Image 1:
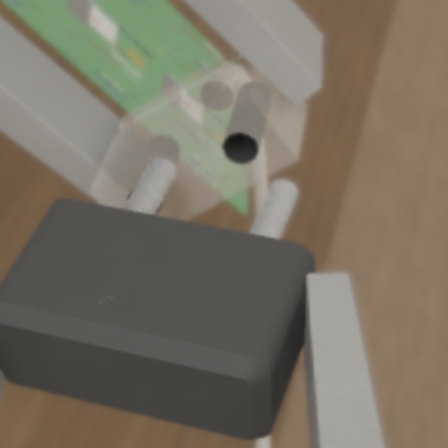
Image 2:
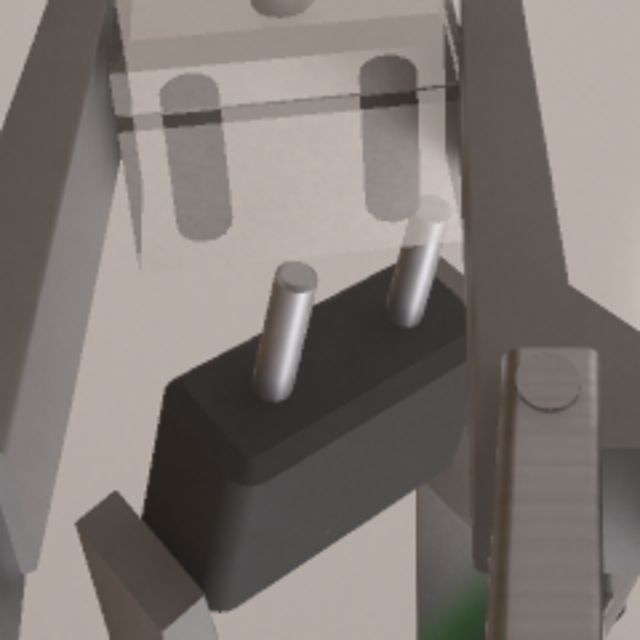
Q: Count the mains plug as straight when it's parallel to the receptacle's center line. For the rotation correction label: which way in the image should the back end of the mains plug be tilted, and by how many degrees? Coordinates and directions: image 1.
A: Right, 8°
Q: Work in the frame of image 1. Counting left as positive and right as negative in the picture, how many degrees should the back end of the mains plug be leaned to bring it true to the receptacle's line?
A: -8°
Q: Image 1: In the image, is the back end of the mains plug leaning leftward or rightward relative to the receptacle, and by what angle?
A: Leftward, 8°
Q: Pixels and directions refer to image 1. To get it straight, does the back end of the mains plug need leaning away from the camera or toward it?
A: Toward the camera
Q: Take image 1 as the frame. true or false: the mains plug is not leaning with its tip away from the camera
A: true
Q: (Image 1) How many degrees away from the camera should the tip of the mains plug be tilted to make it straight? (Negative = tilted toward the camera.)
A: 10°
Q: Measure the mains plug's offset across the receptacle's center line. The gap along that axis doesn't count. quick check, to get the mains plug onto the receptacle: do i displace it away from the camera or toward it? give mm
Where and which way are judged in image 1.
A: away from the camera, 4.9 mm
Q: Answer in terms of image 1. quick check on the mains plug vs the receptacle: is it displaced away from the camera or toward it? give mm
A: toward the camera, 4.9 mm
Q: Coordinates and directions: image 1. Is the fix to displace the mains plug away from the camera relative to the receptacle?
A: Yes
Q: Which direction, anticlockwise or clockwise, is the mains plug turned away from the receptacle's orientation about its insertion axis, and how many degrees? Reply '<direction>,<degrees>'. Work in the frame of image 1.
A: clockwise,36
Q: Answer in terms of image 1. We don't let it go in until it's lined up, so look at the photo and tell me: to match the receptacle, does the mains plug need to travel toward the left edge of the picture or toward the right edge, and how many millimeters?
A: Toward the left edge, 4.8 mm
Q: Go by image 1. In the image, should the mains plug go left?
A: Yes
